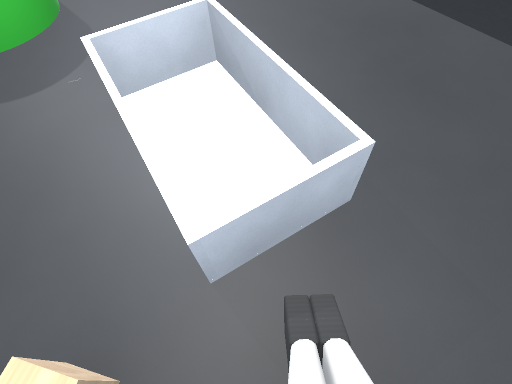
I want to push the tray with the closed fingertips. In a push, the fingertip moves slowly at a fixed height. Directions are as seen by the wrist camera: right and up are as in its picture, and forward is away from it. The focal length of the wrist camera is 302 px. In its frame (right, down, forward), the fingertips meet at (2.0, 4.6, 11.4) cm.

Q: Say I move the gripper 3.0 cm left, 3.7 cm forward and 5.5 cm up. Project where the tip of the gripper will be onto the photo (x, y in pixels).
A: (236, 174)

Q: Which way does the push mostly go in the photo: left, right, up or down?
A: up

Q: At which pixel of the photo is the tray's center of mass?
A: (211, 123)

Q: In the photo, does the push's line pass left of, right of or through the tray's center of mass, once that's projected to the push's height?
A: Through it

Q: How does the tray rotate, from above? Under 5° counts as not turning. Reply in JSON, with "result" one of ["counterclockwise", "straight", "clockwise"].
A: {"result": "straight"}
